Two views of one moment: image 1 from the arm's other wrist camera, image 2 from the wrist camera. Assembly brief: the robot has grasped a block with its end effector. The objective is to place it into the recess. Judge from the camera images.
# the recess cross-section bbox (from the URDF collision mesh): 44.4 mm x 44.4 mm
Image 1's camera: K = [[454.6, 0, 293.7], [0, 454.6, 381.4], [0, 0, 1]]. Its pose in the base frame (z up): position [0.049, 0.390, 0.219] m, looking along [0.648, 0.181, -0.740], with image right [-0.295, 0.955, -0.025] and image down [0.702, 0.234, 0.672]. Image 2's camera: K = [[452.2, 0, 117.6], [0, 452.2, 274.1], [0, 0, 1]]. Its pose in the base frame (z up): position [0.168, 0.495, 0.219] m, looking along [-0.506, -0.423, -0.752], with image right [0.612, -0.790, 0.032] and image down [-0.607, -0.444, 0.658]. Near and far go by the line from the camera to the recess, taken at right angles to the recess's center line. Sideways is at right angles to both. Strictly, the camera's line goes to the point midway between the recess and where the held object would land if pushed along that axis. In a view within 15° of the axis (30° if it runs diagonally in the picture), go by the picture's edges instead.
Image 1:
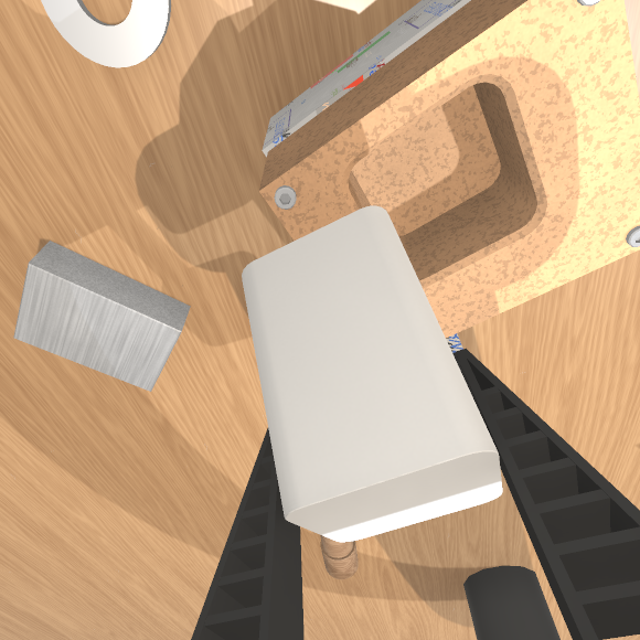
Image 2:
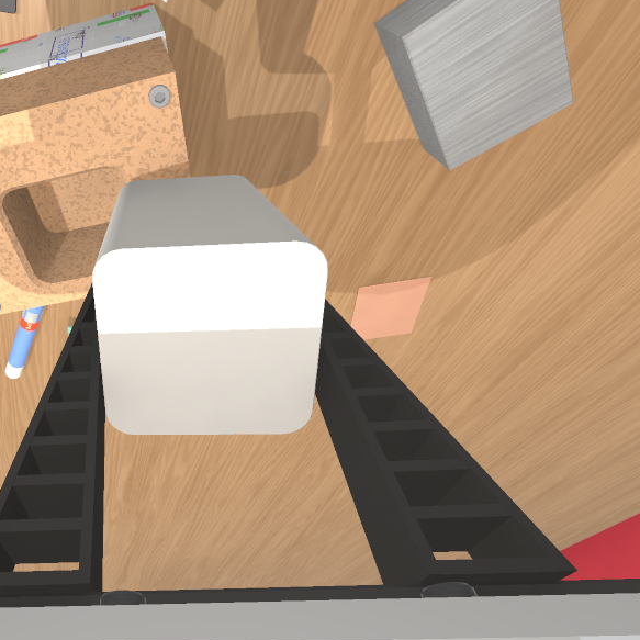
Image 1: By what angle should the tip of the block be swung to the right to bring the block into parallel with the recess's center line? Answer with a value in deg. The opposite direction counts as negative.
5
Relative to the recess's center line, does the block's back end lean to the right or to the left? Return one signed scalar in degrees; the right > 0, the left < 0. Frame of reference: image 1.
5
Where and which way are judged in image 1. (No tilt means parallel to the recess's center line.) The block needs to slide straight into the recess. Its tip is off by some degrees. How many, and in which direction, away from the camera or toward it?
19 degrees, toward the camera.
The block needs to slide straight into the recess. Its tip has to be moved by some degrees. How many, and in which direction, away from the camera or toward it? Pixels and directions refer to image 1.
19 degrees, away from the camera.
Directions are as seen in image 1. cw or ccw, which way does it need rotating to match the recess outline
ccw
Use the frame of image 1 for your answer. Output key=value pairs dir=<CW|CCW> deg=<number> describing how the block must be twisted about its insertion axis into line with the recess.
dir=CCW deg=9
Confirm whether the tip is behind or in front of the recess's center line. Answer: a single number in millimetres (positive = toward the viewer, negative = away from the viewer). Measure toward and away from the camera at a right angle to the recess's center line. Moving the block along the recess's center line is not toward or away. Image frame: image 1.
-6.1
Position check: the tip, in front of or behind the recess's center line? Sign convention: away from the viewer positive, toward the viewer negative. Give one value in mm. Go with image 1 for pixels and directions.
6.1
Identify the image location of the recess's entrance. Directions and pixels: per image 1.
(445, 198)
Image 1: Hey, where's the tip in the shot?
(332, 284)
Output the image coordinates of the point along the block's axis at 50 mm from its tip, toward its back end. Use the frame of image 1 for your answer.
(380, 436)
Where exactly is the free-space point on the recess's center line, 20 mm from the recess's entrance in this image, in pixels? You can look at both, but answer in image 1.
(462, 227)
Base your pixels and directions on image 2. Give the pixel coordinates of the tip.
(185, 241)
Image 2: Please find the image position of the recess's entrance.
(76, 234)
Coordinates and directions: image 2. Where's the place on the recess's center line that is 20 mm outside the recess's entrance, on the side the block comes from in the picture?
(74, 270)
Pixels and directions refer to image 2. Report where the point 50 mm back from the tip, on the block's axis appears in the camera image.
(199, 309)
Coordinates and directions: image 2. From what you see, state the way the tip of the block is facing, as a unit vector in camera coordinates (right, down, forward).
[0.07, -0.38, 0.92]
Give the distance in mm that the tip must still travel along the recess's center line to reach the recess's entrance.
14.9 mm
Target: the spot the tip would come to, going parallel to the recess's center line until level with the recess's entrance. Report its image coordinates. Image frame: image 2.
(179, 216)
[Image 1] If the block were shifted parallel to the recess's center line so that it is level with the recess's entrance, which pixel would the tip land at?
(330, 260)
